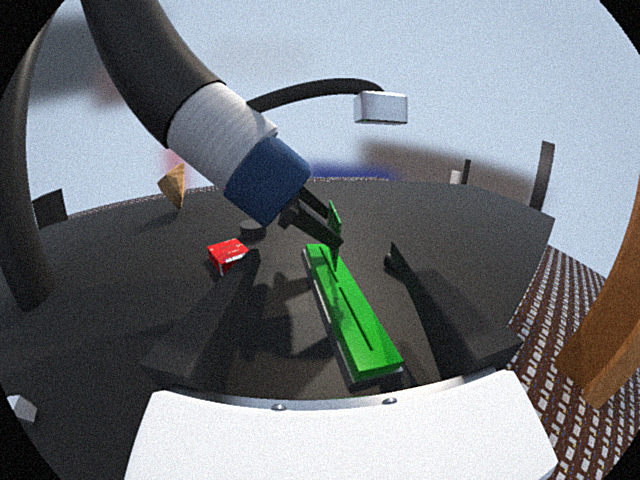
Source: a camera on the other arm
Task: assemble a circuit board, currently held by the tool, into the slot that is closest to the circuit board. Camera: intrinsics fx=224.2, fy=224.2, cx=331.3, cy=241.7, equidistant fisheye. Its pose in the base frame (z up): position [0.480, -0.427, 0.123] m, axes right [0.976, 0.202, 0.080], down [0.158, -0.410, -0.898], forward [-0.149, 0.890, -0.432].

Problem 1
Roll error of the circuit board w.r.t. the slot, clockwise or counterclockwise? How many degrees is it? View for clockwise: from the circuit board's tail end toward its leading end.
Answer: Clockwise, 9°
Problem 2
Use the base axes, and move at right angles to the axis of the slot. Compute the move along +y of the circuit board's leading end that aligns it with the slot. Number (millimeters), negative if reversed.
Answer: -0.5
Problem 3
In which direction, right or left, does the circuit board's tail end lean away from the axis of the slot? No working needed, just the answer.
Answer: Left
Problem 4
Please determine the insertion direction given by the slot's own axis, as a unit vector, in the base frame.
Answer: [-0.08, -0.04, -1.00]
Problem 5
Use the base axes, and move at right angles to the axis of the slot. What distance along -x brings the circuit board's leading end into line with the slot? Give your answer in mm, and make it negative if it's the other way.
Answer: 1.1
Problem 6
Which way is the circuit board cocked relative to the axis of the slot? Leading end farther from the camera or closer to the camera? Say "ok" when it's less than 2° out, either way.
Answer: ok
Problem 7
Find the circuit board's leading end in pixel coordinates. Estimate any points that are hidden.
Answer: [330, 253]
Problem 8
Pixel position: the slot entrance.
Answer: [327, 262]
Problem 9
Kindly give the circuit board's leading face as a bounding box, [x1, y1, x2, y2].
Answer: [326, 238, 336, 271]
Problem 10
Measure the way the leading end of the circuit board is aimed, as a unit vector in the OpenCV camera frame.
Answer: [-0.09, 0.90, 0.42]
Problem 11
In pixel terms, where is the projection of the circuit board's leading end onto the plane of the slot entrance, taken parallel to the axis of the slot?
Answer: [328, 262]
